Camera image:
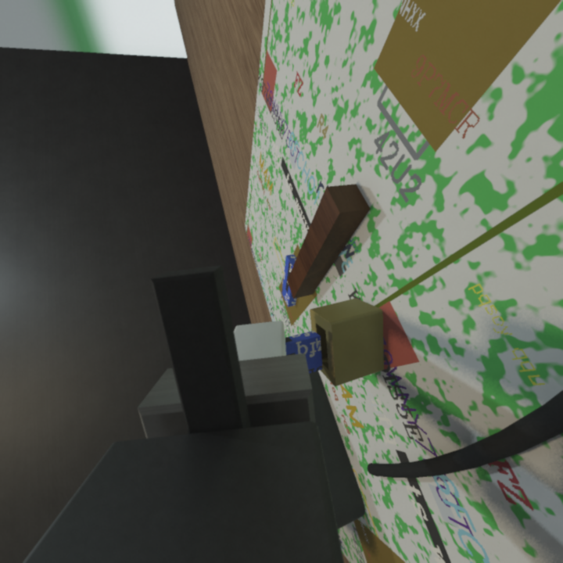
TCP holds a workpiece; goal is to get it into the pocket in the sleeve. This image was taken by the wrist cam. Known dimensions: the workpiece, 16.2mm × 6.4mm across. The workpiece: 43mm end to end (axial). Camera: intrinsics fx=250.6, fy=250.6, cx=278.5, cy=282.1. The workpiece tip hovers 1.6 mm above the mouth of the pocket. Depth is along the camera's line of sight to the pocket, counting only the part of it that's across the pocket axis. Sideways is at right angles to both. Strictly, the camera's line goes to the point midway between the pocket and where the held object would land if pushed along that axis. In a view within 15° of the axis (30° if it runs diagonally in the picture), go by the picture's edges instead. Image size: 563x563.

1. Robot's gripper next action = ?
Move the workpiece 2 mm toward the camera. Then slide it straight in.
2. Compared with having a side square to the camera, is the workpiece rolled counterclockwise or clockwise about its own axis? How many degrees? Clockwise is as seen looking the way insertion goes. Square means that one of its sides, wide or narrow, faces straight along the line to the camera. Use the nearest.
31° clockwise
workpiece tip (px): [318, 349]
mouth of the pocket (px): [322, 346]
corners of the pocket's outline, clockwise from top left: [315, 322], [325, 330], [328, 370], [318, 359]
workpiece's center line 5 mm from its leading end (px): [308, 352]
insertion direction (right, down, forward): [0.94, -0.19, 0.28]
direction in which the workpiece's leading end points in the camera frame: [0.94, -0.16, 0.30]
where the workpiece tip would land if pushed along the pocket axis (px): [321, 348]
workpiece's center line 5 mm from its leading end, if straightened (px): [308, 352]
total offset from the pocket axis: 2 mm
